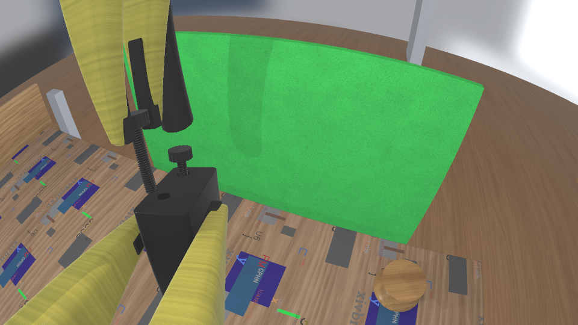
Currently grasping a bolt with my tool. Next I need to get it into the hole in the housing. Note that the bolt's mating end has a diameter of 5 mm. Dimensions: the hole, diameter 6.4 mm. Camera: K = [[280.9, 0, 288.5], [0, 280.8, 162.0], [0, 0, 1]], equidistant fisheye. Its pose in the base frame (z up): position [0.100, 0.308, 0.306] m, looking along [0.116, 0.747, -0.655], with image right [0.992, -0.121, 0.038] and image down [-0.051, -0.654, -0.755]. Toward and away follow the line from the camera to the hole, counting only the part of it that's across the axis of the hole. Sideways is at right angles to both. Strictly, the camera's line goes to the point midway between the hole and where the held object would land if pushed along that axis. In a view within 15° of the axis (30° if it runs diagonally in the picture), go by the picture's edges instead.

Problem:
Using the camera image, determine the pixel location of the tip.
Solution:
(151, 191)

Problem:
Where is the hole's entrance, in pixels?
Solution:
(163, 196)

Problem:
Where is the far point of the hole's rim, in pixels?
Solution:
(163, 193)

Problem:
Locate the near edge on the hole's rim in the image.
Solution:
(164, 199)

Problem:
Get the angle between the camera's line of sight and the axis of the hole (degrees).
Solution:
65

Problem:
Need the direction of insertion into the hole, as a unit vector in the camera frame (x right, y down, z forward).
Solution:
[0.01, 0.93, 0.36]

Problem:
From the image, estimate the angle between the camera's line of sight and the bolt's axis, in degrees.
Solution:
66

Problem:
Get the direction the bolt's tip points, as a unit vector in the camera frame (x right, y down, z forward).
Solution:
[0.07, 0.92, 0.39]

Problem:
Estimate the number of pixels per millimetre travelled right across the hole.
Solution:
2.3

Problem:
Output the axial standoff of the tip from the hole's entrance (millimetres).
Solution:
5.8

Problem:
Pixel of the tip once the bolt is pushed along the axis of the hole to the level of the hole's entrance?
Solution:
(154, 203)

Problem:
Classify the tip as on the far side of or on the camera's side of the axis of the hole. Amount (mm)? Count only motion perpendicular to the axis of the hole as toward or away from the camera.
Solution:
5.4 mm to the camera's side

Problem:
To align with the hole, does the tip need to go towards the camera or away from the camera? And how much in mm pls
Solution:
5.4 mm away

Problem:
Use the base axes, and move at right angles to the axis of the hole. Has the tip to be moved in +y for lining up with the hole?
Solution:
yes

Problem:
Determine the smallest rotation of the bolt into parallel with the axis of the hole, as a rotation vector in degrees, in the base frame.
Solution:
[-2, 4, -1]

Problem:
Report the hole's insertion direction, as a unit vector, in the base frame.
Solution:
[0.00, -0.34, -0.94]

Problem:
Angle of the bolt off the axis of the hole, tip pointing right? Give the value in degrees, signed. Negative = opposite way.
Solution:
4

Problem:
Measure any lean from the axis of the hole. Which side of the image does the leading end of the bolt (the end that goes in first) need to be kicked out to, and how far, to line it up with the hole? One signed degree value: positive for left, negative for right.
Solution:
4°

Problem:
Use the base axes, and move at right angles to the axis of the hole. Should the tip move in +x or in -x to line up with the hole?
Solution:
+x

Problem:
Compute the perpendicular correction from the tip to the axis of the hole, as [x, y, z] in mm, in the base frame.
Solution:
[2.0, 6.3, -2.3]
